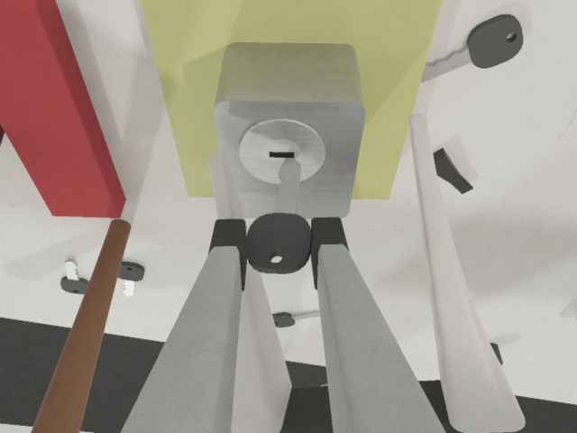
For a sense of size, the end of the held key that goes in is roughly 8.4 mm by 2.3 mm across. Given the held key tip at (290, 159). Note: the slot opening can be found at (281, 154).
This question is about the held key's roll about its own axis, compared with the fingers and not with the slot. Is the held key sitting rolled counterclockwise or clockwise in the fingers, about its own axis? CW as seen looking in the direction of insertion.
counterclockwise
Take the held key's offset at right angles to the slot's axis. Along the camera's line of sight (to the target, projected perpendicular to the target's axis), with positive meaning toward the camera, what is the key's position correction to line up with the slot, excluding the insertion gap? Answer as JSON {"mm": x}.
{"mm": 1.7}
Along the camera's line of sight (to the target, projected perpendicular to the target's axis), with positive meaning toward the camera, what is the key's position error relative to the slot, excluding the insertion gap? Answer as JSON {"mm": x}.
{"mm": -1.7}
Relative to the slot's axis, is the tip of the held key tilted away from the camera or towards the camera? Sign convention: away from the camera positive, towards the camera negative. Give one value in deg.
-5
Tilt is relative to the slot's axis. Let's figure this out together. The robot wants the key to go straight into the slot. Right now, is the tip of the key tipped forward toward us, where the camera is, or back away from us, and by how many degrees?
Forward toward us, 5 degrees.
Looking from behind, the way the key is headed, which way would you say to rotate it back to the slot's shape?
Clockwise.
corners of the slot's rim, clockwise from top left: (269, 151), (294, 151), (294, 157), (269, 157)
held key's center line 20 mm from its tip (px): (283, 205)
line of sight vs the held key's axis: 49°
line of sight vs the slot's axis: 43°
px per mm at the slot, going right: 2.8
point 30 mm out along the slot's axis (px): (279, 220)
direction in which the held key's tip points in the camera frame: [0.10, -0.82, 0.56]
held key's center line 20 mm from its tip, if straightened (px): (289, 202)
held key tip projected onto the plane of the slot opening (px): (290, 158)
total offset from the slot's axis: 3.4 mm
